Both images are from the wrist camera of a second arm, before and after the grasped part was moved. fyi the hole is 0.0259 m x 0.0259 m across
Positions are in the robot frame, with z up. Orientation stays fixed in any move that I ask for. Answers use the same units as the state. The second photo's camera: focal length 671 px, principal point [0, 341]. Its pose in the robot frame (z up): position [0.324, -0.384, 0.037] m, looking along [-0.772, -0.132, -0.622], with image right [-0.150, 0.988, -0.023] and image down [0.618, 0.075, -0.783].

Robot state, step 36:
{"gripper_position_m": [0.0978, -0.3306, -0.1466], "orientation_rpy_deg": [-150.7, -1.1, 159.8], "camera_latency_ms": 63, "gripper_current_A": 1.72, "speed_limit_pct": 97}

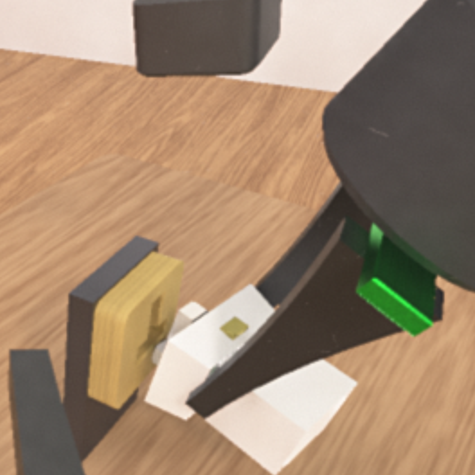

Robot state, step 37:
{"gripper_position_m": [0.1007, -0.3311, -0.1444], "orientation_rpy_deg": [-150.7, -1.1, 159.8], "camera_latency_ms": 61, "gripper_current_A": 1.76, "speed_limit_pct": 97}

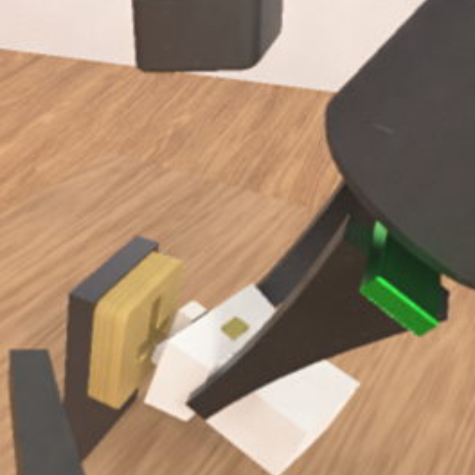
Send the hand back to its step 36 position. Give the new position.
[0.0978, -0.3306, -0.1466]
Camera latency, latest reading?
61 ms
